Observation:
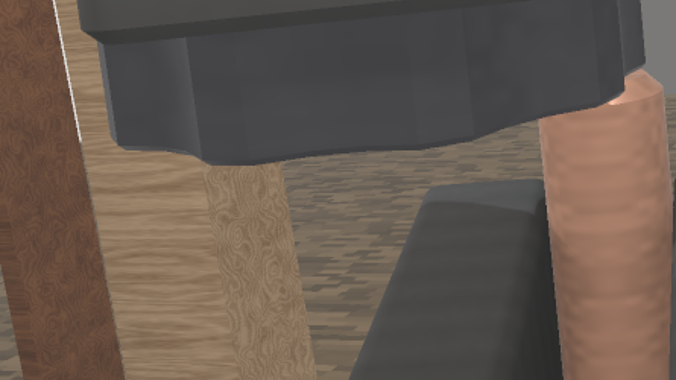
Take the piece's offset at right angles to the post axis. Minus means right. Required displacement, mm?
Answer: -11.6 mm

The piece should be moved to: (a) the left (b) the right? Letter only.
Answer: b

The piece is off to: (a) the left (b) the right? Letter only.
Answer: a

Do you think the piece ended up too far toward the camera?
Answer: Yes

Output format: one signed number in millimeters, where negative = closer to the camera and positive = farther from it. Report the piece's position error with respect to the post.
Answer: -18.8
